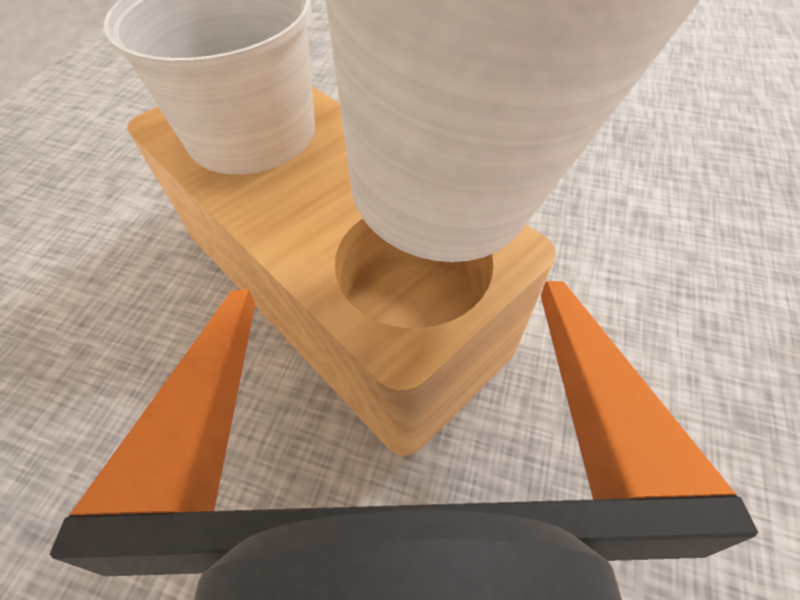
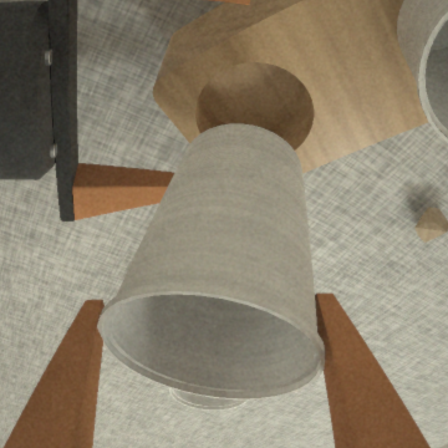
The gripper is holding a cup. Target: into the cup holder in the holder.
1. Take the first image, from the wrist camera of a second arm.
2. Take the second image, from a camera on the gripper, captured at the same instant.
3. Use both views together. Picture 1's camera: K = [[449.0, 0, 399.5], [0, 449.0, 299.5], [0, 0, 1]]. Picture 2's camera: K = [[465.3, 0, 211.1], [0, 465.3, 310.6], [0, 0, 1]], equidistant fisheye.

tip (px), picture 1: [441, 186]
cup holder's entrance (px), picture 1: [413, 259]
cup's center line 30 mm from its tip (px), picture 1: [480, 40]
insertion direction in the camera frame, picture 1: [0.02, 0.56, 0.83]
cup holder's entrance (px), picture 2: [254, 116]
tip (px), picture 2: [242, 172]
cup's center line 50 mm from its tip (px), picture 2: [216, 312]
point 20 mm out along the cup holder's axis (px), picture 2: [256, 146]
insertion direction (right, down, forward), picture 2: [0.04, -0.79, 0.61]
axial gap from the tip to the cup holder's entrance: 27.7 mm
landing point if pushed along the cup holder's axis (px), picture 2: [241, 127]
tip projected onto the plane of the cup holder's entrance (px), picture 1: [435, 270]
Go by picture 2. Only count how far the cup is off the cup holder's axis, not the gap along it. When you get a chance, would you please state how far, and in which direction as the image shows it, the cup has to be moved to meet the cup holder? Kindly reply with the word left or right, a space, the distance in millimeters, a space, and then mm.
right 4.8 mm
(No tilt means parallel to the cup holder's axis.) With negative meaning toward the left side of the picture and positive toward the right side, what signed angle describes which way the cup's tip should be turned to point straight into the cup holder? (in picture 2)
-7°
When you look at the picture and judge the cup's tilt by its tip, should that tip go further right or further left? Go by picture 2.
The tip should go further left.
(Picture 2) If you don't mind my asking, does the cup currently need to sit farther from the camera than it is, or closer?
closer
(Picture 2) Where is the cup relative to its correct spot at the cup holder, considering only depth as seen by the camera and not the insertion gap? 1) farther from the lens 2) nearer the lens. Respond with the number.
1
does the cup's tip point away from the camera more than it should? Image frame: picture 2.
no
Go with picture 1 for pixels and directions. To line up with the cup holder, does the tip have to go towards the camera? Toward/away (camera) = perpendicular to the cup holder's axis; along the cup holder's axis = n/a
no
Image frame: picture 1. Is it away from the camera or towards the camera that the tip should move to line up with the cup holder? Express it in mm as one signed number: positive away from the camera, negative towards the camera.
3.1
